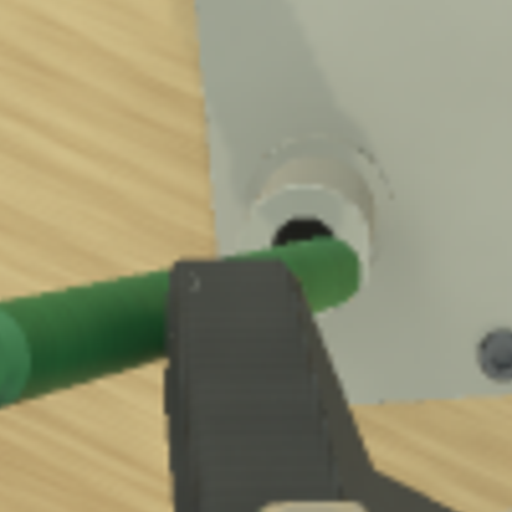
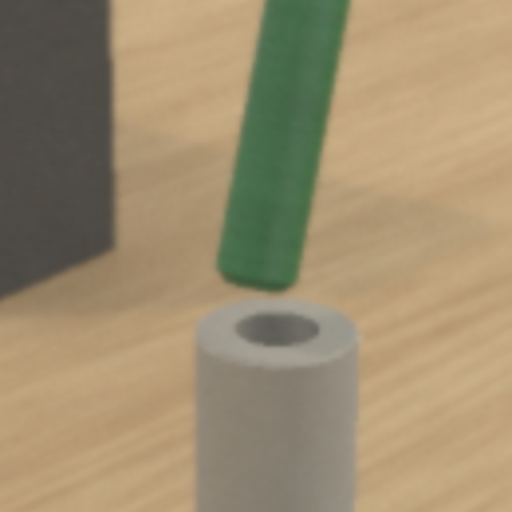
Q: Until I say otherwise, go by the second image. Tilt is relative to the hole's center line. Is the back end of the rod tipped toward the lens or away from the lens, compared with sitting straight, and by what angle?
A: Away from the lens, 17°

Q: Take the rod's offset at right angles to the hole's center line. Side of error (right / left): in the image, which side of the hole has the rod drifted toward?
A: Left

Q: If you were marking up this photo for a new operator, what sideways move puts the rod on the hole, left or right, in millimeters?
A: Right, 2.0 mm

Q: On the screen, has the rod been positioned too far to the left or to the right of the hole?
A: It has been positioned too far to the left.

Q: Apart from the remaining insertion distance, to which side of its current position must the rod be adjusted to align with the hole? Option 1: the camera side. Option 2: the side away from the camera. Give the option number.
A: 2

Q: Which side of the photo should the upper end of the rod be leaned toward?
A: The left.
